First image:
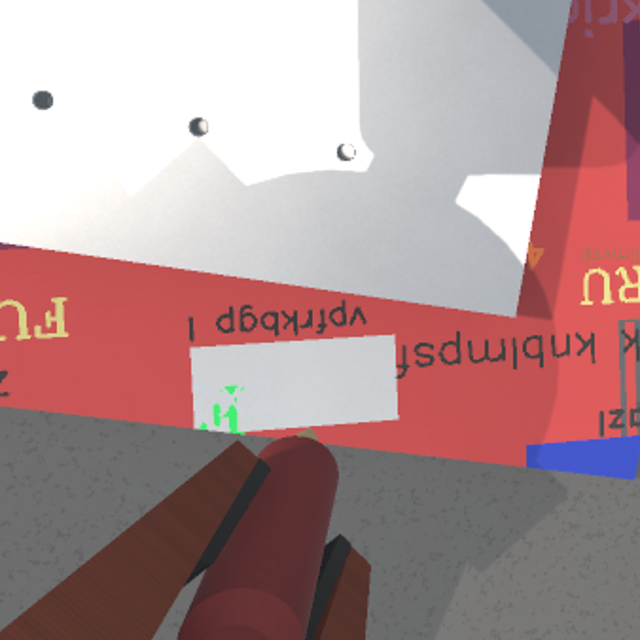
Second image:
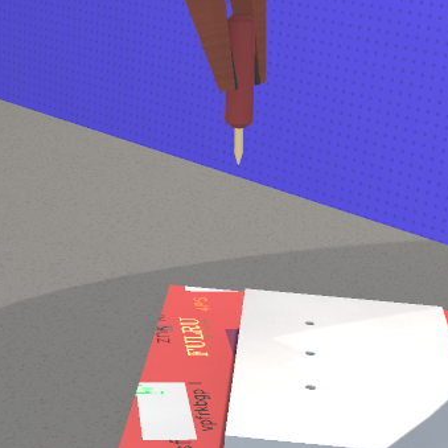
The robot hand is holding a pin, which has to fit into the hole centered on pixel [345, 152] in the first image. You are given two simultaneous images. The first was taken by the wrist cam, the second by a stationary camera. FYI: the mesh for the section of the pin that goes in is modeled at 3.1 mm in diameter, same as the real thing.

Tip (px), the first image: (309, 429)
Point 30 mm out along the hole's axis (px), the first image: (334, 155)
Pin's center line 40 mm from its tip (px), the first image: (260, 581)
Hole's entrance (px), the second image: (310, 387)
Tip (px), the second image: (238, 164)
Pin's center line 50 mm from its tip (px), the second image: (240, 22)
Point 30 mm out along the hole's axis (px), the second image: (318, 314)
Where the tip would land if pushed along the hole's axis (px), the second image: (221, 387)
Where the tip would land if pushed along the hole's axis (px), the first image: (351, 312)
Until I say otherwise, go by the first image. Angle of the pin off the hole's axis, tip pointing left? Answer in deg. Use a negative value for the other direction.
-1
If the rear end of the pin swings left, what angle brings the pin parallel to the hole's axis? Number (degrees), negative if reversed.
-1
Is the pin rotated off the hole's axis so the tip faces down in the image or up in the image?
Up
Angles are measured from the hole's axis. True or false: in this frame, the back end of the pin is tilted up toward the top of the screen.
False
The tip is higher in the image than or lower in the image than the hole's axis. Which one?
Lower
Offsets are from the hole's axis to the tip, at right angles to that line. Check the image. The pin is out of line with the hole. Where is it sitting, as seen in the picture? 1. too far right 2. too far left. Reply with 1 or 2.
1
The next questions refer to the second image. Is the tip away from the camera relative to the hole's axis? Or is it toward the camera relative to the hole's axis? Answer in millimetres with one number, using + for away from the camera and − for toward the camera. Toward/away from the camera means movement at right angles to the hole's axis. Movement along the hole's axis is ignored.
-7.3
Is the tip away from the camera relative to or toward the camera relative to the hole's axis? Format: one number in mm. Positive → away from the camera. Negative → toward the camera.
-7.3
